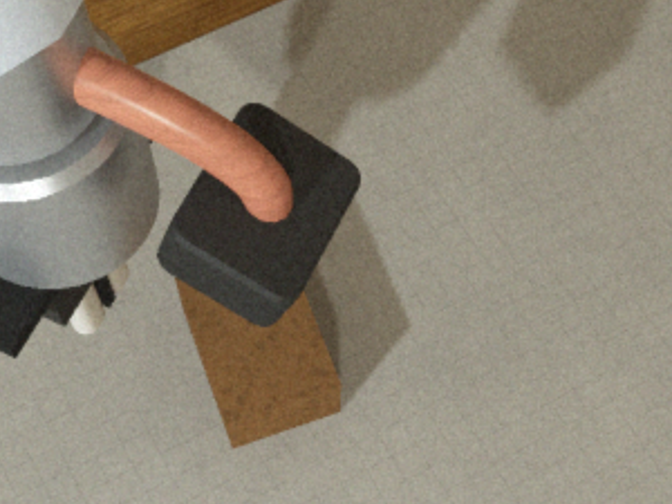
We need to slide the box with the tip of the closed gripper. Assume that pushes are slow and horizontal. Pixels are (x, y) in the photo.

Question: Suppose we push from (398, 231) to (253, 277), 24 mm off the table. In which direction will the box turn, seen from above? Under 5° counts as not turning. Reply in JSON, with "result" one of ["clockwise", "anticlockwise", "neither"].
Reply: {"result": "anticlockwise"}
